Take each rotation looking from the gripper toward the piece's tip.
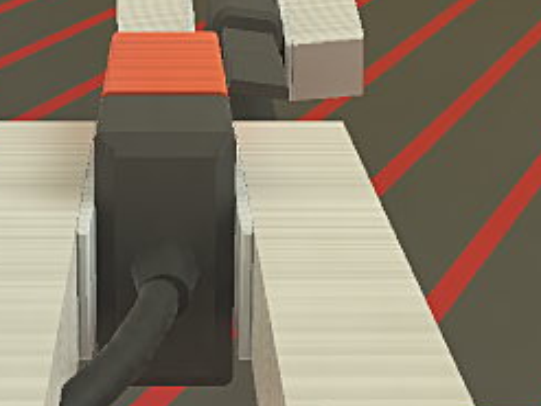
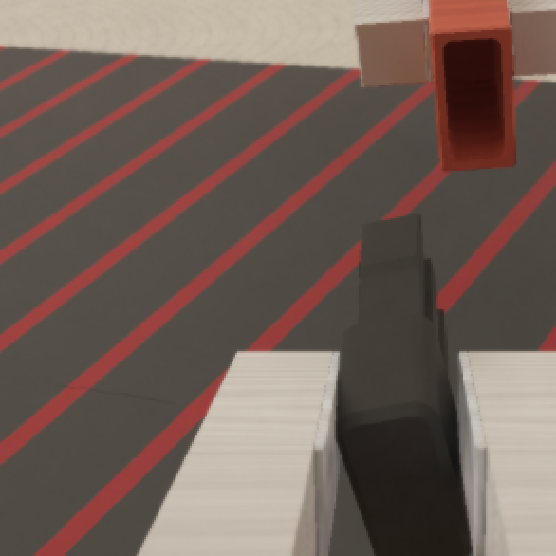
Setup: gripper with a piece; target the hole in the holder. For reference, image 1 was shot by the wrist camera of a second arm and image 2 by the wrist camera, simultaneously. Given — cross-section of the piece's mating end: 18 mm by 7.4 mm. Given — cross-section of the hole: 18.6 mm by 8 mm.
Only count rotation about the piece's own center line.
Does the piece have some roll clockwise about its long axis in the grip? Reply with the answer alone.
No
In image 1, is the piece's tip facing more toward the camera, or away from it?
Toward
